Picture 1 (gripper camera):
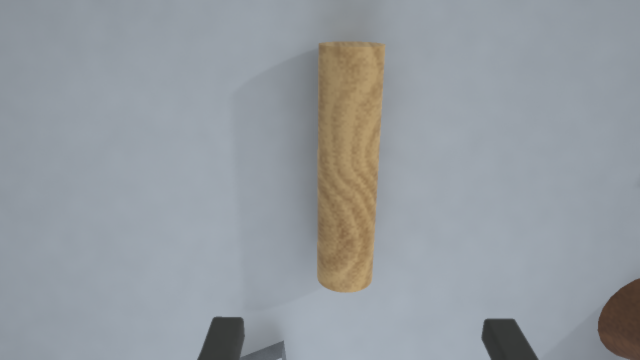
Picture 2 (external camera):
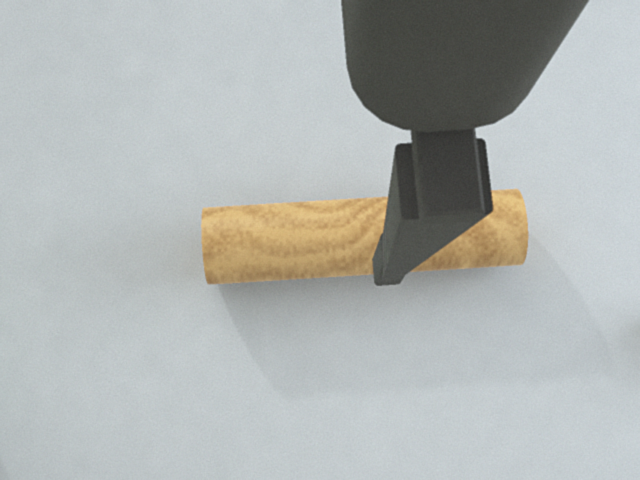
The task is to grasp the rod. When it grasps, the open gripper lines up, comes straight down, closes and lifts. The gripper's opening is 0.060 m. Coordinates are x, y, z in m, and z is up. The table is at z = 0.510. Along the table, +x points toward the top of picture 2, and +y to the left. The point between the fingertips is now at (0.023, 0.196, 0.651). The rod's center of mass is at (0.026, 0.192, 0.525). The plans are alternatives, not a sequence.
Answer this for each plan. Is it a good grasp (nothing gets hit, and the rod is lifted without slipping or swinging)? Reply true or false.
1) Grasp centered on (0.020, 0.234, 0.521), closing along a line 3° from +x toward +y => true
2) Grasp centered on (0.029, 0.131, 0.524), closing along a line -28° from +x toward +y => false
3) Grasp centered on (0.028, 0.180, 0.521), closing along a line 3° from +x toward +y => true
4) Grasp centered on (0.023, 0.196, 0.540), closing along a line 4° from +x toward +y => false
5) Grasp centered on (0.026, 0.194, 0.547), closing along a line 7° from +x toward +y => false
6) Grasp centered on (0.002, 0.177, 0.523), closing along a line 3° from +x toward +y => false
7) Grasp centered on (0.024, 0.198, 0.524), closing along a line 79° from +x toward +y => false
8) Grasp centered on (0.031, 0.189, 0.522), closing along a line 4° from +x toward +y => true
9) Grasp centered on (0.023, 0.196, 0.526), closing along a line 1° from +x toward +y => true
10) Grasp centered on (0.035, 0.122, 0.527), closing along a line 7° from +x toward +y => false
